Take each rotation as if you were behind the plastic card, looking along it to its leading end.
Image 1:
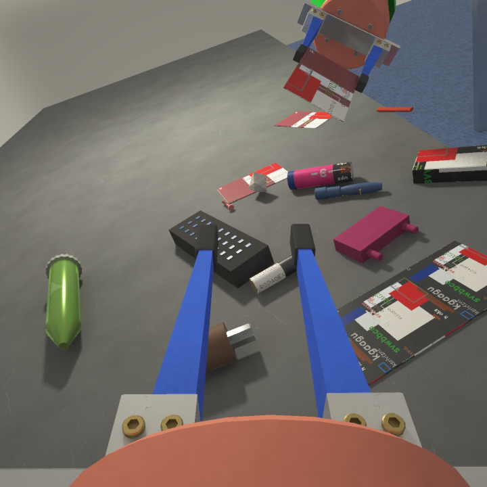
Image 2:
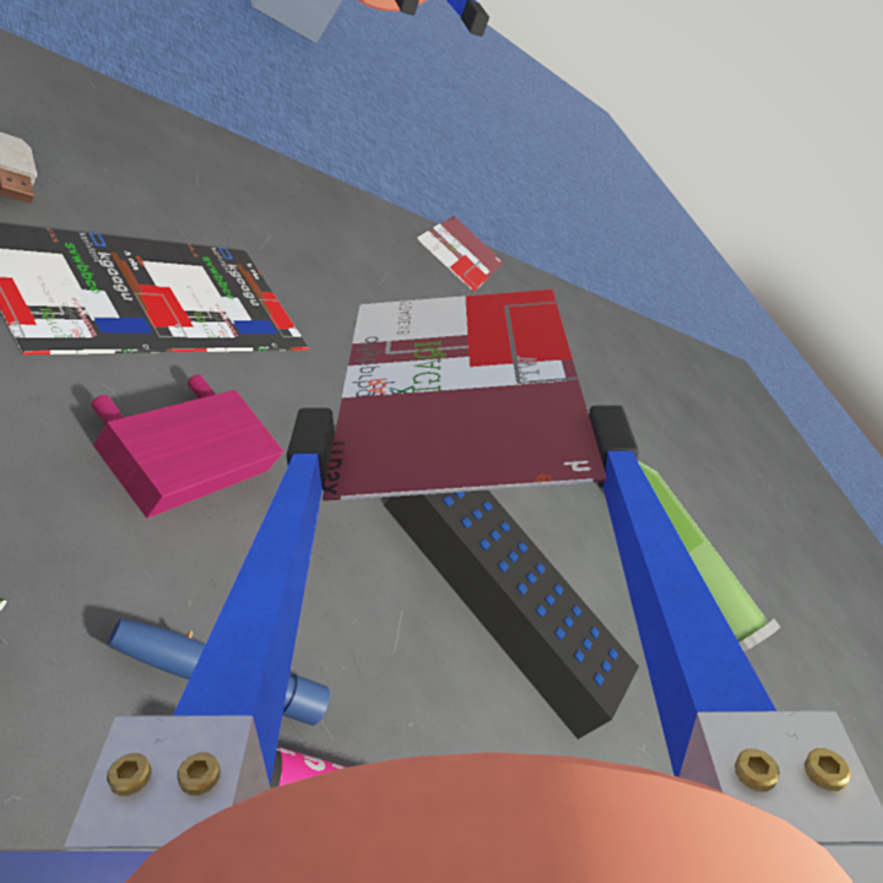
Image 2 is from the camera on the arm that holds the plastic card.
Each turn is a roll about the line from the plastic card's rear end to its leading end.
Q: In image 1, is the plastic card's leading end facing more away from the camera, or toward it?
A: toward
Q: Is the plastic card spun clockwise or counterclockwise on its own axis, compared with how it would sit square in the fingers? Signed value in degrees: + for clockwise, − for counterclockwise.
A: -4
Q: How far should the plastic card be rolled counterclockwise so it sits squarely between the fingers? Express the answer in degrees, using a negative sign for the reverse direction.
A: -4
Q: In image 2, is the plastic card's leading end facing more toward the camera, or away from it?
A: away
